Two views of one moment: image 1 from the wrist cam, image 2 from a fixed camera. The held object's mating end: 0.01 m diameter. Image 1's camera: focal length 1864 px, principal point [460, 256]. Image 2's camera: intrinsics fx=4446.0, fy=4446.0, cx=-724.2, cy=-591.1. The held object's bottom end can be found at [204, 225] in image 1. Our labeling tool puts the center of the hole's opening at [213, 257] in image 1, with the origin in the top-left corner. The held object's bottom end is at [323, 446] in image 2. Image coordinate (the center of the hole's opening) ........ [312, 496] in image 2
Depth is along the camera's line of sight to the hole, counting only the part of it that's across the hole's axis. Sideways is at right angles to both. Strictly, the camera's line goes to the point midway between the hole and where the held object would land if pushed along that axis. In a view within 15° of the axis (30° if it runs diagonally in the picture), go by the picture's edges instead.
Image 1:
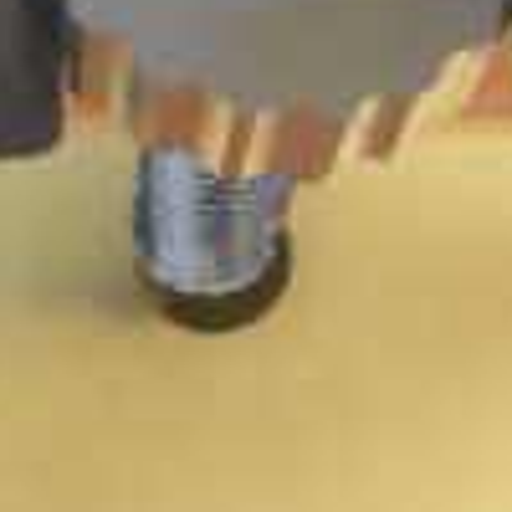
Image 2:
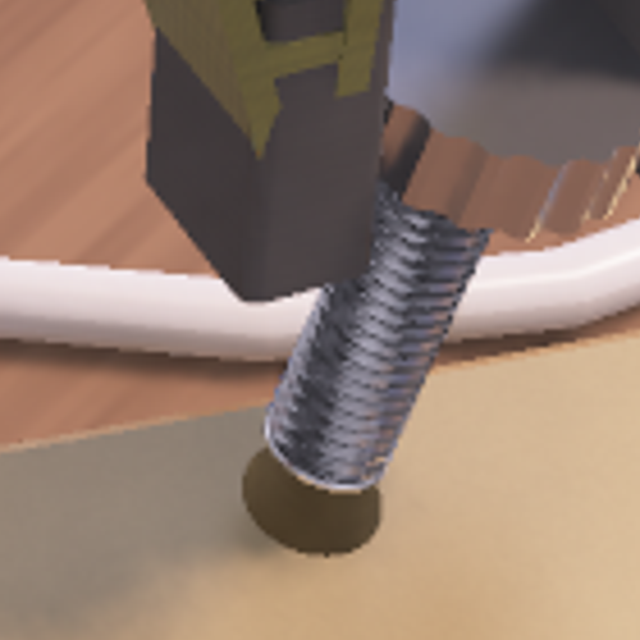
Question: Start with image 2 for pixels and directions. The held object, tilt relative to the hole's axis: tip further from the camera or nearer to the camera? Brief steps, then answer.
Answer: Tip at [323, 446]
30 mm back along its center line: [447, 165]
If it were straight, that would be at [398, 202]
The difference has a component of 56.6 px further from the camera
At about 10.26 px/mm, that's 56.6 / 10.26 = 5.5 mm
Its tail end leans asin(5.5 / 30) = 11° that way, so its tip points nearer to the camera
=> Nearer
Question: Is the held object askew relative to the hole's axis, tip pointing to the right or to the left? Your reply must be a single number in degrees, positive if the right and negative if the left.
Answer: -5
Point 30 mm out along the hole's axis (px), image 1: [162, 102]
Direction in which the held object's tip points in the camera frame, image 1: [-0.21, 0.36, 0.91]
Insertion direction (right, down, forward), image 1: [-0.04, 0.27, 0.96]
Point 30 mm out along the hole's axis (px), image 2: [385, 258]
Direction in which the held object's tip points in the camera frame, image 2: [-0.18, 0.82, 0.54]
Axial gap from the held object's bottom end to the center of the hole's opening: 6.0 mm
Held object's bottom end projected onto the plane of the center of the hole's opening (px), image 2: [309, 492]
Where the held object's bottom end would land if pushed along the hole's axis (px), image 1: [212, 250]
